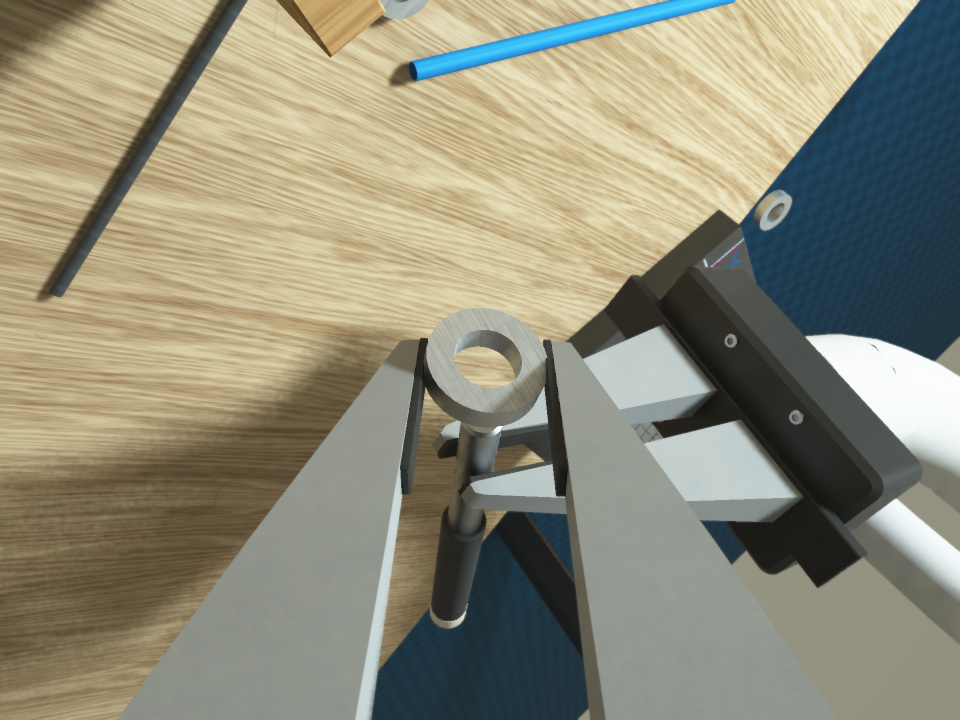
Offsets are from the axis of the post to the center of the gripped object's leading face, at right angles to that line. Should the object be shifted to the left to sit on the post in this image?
No
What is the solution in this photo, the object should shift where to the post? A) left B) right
B
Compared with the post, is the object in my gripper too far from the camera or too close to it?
It's too close to the camera.
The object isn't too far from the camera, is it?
No, it isn't.
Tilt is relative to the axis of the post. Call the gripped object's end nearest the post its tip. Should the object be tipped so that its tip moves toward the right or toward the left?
Its tip should move toward the right.
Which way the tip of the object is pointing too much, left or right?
It points too much to the left.
